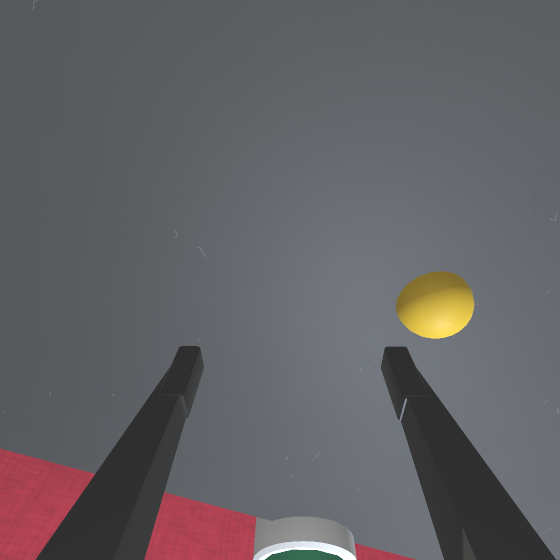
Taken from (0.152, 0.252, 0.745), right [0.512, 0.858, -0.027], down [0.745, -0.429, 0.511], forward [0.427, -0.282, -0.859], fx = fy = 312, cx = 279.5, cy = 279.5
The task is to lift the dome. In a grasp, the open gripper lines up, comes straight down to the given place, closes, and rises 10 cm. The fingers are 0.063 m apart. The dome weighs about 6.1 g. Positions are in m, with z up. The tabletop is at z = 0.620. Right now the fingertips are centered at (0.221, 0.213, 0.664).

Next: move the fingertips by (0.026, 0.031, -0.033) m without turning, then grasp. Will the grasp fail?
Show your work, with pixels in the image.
Open fingertips: (309, 316) and (451, 316)
Their height above the table: 0.012 m
Way in: a finger hits the dome at (457, 324).
Answer: Yes
